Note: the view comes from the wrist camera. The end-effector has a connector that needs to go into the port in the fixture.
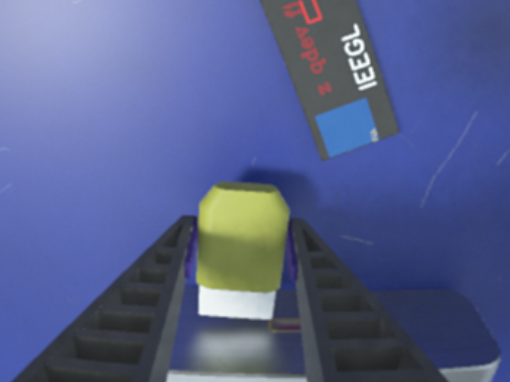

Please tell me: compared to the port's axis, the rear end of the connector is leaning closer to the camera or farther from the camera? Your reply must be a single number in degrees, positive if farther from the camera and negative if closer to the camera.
1
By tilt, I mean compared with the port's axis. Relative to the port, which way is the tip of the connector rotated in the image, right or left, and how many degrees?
Left, 3 degrees
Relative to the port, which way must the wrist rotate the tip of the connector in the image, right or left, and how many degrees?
Right, 3 degrees
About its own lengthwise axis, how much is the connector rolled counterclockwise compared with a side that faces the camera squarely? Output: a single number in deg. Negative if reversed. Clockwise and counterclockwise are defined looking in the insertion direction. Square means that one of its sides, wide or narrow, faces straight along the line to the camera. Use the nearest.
1
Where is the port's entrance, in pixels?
(308, 325)
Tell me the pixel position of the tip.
(235, 313)
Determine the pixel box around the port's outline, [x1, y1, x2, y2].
[271, 320, 344, 330]
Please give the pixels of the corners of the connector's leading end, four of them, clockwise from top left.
(199, 306), (271, 311), (272, 319), (198, 314)
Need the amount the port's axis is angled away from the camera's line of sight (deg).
52°
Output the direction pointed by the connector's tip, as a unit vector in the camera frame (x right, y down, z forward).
[-0.06, 0.93, 0.37]
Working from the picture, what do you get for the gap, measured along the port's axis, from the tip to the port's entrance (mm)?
3.8 mm
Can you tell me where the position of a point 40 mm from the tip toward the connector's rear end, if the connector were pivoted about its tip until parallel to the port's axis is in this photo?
(238, 198)
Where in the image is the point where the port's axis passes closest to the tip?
(309, 316)
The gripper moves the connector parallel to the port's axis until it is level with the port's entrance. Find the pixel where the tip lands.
(235, 322)
